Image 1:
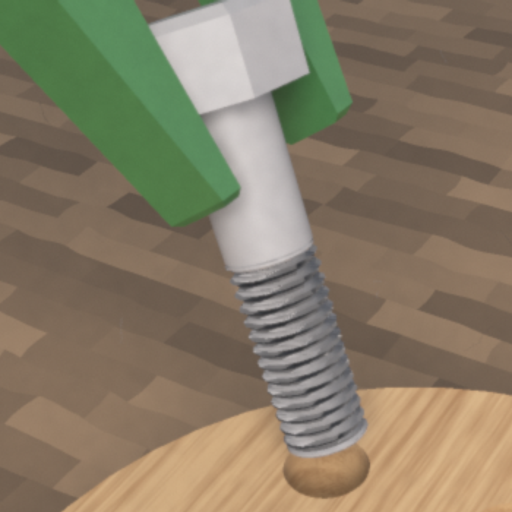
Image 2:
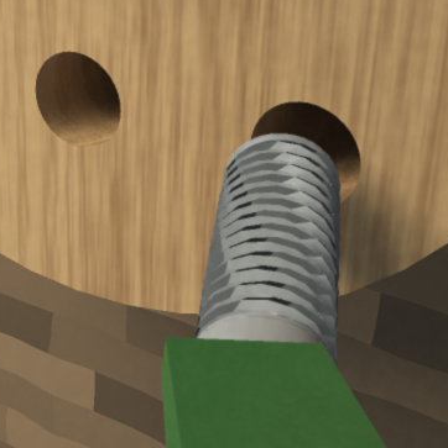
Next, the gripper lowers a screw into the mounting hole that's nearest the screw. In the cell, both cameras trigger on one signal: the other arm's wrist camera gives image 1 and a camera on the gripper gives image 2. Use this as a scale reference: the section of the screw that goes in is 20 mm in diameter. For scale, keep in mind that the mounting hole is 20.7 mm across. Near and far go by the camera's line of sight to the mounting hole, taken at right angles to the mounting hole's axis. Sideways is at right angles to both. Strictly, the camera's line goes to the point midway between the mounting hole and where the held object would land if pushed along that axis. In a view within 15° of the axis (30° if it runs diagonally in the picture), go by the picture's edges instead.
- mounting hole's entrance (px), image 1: (326, 466)
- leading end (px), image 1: (327, 438)
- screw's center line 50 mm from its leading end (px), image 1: (261, 227)
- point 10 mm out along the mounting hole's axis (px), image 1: (323, 436)
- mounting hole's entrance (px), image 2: (303, 156)
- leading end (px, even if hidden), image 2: (281, 178)
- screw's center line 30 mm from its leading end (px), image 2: (269, 295)
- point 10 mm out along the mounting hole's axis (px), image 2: (281, 177)
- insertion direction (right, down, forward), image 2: [0.55, -0.32, 0.77]
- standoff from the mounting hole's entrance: 8.7 mm
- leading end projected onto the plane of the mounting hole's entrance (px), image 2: (300, 160)
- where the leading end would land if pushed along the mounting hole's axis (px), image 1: (330, 465)
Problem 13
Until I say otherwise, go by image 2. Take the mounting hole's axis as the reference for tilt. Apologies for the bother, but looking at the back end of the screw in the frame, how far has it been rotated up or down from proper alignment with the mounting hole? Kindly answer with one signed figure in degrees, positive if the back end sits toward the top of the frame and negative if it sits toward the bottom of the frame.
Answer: -22°
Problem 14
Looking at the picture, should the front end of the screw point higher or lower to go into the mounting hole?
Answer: lower
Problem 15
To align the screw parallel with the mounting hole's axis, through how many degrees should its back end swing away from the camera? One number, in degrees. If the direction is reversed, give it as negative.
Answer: 5
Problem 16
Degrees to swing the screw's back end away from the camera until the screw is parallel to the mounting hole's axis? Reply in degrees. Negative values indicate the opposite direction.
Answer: 5
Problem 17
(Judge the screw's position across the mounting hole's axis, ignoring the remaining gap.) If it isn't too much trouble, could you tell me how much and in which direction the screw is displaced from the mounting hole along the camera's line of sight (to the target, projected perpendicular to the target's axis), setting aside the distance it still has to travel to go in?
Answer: 1.0 mm away from the camera
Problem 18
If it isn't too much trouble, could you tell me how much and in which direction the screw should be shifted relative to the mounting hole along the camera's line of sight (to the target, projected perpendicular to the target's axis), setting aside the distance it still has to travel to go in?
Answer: 1.0 mm toward the camera
